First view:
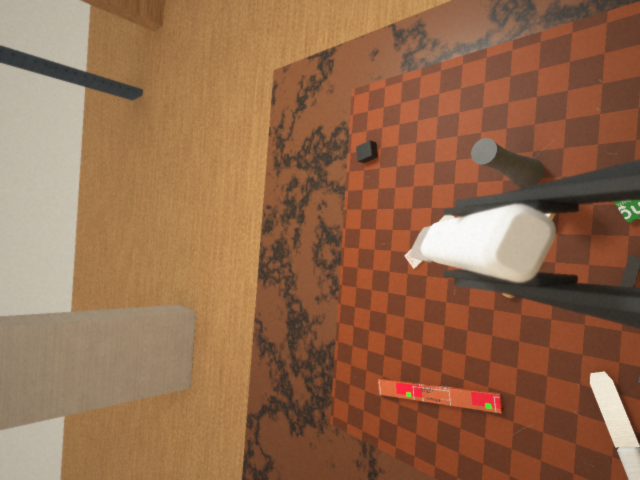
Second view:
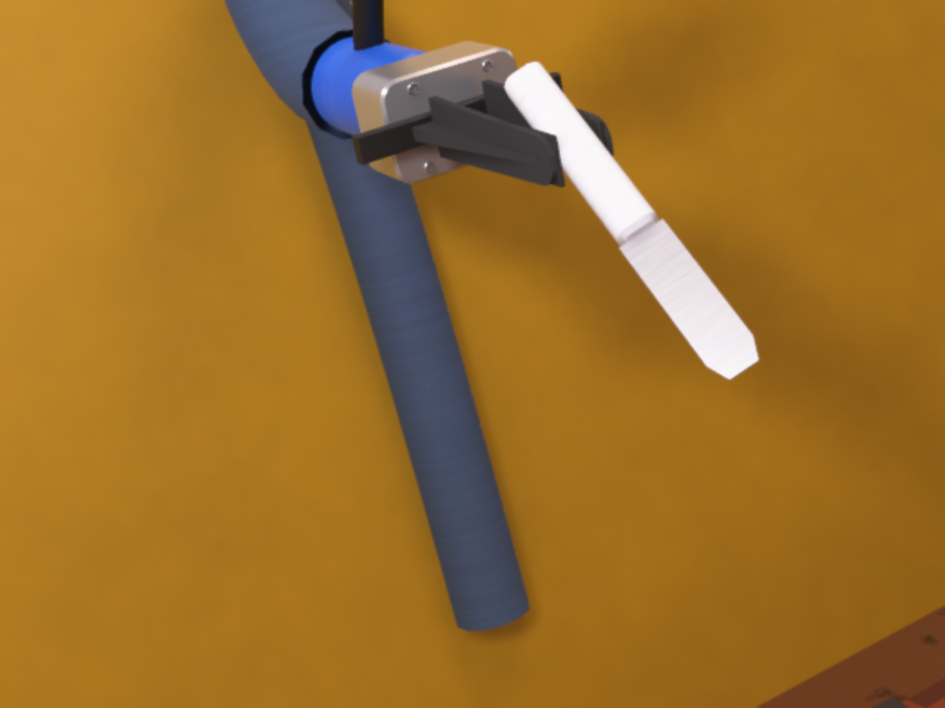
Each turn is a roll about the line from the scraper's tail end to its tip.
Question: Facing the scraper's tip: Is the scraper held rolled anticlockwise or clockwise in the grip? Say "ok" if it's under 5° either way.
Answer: Anticlockwise
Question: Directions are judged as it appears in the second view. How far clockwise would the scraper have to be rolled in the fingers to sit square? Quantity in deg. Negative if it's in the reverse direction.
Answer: 25.7
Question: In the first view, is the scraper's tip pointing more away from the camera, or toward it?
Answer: Away
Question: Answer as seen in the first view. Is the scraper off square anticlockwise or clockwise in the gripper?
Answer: Clockwise
